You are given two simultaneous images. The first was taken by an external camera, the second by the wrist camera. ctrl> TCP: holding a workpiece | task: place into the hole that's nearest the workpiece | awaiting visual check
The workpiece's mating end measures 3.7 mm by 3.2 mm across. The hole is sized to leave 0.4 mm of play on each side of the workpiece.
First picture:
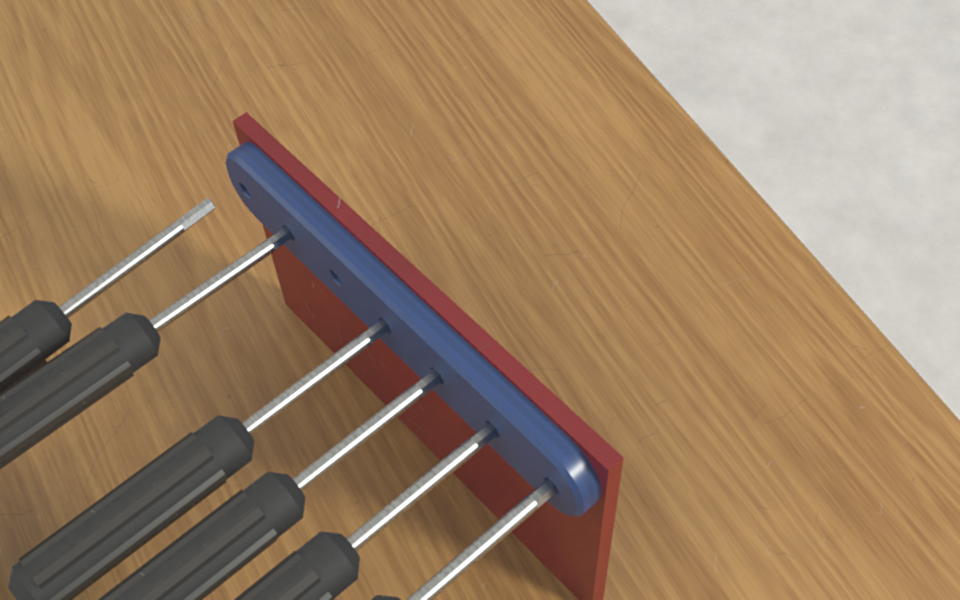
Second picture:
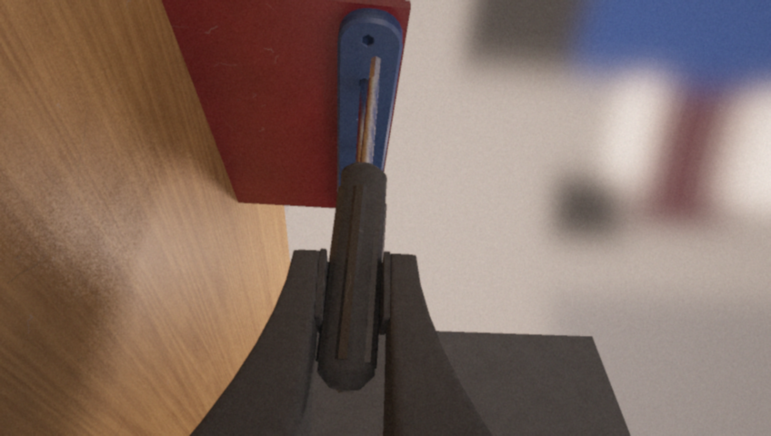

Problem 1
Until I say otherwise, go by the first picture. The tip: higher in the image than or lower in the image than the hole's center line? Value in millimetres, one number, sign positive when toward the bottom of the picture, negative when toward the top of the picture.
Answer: -2
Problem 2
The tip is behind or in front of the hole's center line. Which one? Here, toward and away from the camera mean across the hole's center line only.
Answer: in front
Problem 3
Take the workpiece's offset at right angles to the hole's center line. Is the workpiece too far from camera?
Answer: No
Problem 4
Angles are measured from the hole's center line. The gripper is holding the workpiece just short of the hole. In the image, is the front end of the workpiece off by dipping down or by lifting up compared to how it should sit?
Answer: up
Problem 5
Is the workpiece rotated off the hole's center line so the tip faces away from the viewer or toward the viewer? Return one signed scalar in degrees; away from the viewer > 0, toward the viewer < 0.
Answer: -0.9
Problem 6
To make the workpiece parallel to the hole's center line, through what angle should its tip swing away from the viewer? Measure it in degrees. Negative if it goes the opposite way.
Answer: 0.9
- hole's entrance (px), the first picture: (244, 190)
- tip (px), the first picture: (211, 203)
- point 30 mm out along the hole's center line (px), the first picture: (147, 254)
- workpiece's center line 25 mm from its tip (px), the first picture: (132, 261)
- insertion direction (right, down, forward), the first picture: [0.74, -0.57, 0.35]
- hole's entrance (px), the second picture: (367, 40)
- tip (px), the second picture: (375, 60)
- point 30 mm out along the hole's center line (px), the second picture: (365, 102)
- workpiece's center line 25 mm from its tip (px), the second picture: (370, 115)
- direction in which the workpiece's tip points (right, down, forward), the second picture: [0.05, -0.87, 0.48]
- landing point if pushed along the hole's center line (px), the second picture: (376, 41)
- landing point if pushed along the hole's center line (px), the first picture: (242, 182)
